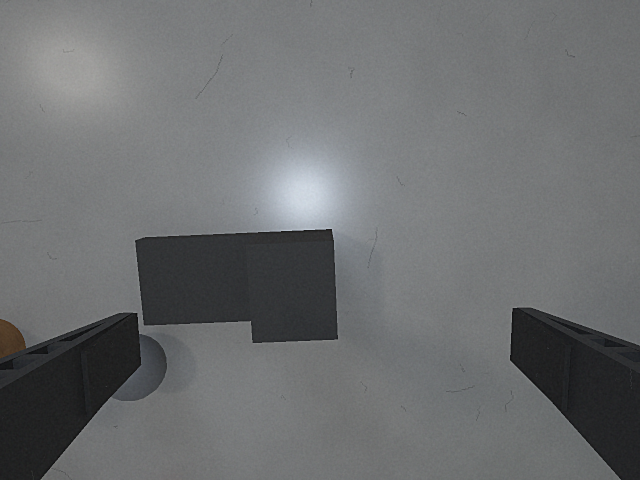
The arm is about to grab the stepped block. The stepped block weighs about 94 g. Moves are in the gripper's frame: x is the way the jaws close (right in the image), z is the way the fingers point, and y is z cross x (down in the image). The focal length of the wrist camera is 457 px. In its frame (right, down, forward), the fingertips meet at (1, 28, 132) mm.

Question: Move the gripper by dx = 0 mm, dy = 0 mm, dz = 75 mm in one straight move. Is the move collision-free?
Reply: Yes
